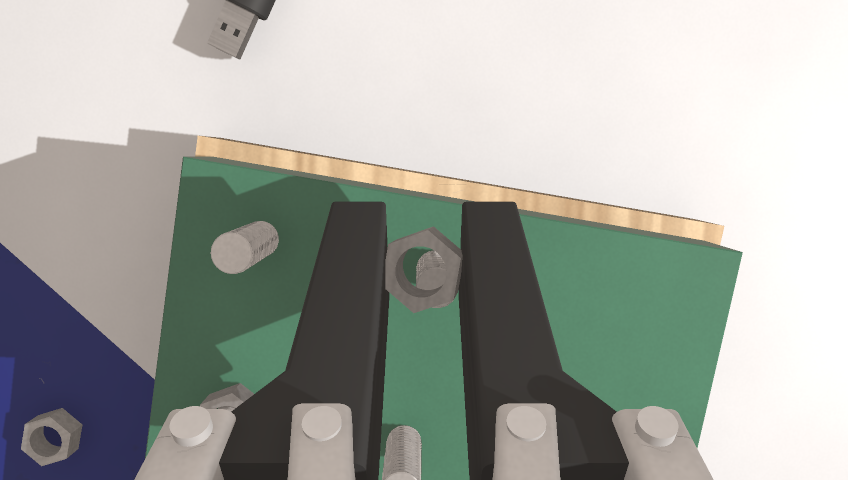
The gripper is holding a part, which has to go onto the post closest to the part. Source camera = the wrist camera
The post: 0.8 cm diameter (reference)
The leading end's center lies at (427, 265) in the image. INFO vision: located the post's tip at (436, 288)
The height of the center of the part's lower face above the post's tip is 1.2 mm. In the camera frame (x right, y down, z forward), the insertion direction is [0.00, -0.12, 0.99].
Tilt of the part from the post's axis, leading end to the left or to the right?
right
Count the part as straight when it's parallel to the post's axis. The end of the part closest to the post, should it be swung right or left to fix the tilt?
It should be swung left.
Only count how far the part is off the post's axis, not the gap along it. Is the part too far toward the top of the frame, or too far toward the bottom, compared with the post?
Too far toward the top
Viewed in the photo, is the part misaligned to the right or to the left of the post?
Left
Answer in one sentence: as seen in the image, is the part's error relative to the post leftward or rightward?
Its error is leftward.
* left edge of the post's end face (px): (415, 288)
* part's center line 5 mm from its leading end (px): (422, 270)
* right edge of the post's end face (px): (457, 288)
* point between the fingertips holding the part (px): (423, 251)
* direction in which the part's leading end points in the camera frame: [0.16, -0.12, 0.98]
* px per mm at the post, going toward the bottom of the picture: 5.3
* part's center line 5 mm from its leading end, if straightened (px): (427, 270)
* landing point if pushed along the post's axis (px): (426, 264)
